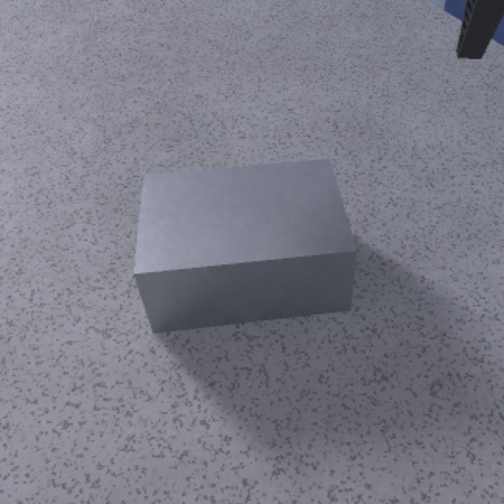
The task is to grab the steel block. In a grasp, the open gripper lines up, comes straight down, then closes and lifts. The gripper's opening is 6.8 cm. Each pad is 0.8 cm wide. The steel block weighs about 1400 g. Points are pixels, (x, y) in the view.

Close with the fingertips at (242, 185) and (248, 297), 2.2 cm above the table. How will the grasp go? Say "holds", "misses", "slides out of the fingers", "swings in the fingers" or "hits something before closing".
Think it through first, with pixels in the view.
Way in: clear.
The fingers overlap it by 1.5 cm from their tips.
Width at the pads: 5.8 cm
Once gripped, the pads press on it head-on.
Weight: about 1400 g
Center of mass: (246, 241), 0.1 cm horizontally from the middle of where it's gripped
The pads can hold that.
Answer: holds
